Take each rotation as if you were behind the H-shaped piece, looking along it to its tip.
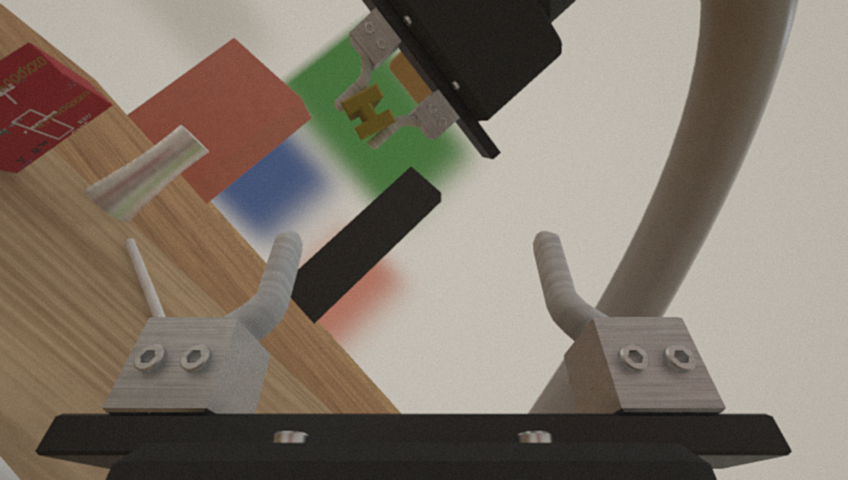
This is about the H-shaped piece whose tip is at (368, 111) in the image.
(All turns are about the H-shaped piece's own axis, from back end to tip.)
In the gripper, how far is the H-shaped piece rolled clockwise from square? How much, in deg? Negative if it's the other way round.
-13.5

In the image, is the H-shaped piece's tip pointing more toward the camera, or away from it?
Toward

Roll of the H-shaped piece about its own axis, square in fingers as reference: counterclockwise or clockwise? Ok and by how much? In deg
Counterclockwise, 13.5 degrees
